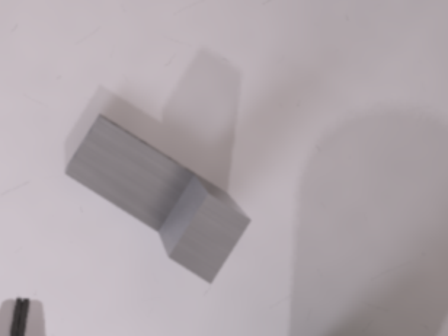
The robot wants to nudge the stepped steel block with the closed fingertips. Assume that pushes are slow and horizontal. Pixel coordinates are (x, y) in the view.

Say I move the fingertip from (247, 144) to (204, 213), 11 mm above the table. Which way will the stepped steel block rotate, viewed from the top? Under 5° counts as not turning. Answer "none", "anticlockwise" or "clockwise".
clockwise

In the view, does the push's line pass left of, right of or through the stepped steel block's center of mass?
Right of it

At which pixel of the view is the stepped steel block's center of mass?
(172, 203)

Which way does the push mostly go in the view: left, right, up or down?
down
